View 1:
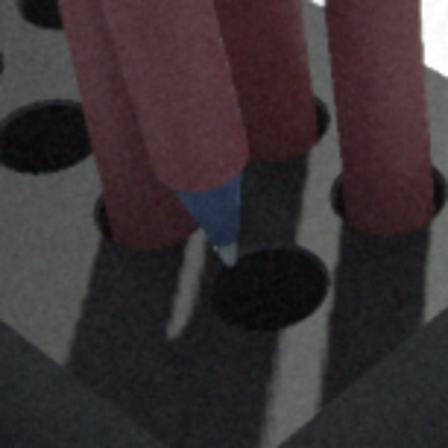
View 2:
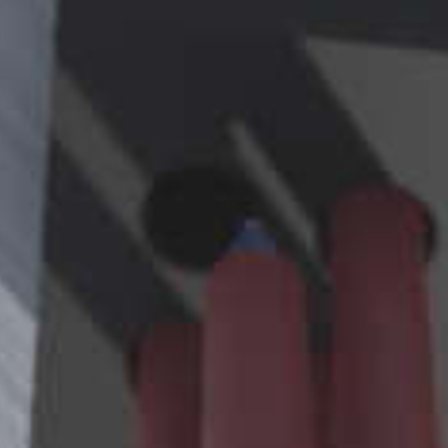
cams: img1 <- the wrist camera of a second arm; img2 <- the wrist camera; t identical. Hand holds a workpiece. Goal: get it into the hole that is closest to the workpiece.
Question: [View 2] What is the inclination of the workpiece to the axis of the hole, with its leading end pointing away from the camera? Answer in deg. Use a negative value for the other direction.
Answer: 4
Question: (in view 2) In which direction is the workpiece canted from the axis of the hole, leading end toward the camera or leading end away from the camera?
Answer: Away
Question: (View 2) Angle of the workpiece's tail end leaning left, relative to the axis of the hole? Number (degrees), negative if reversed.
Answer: -1
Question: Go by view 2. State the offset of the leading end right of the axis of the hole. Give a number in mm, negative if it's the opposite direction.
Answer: 4.2
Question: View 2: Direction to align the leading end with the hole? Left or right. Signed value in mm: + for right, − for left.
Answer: -4.2
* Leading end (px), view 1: [230, 262]
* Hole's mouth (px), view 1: [268, 285]
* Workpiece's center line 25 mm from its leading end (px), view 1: [166, 34]
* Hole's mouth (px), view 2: [201, 220]
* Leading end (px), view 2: [252, 223]
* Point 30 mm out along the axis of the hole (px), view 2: [192, 430]
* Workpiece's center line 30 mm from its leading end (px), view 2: [257, 405]
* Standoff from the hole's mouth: 0.2 mm
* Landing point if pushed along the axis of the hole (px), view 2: [252, 222]
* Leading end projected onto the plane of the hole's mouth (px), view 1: [231, 263]
